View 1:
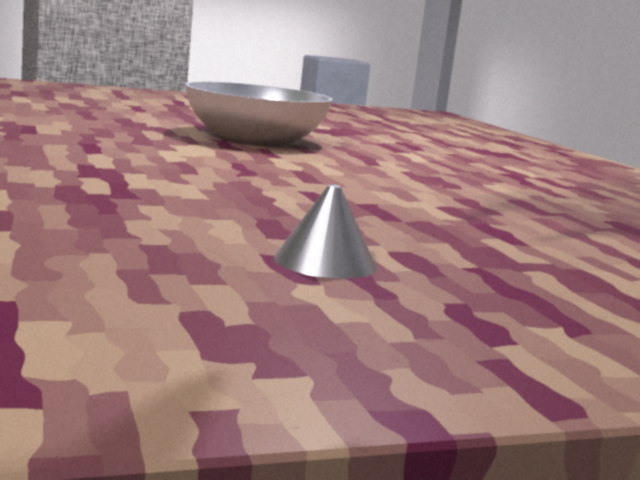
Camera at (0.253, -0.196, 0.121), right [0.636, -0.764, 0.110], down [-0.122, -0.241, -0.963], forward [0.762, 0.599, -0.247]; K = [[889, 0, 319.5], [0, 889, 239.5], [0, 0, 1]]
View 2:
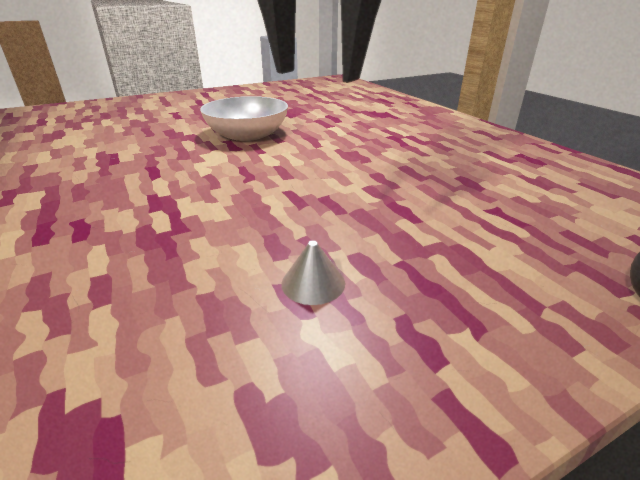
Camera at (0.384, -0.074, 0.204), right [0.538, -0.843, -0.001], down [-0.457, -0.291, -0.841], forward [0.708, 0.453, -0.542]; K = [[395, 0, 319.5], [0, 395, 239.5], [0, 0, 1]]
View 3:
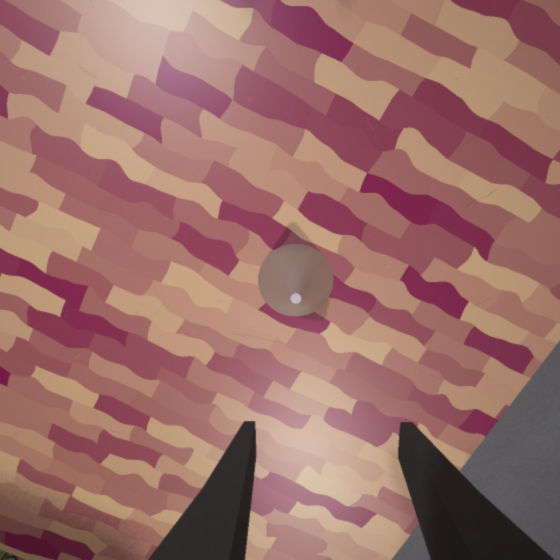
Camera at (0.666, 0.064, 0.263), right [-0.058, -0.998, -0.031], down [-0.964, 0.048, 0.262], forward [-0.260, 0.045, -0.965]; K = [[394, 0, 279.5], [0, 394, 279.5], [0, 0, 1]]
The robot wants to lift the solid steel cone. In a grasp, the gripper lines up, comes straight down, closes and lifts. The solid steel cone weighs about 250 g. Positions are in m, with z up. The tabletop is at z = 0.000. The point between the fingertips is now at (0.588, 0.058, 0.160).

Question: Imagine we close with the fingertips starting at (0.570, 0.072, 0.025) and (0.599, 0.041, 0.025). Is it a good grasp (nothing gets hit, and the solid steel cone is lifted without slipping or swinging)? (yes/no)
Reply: no
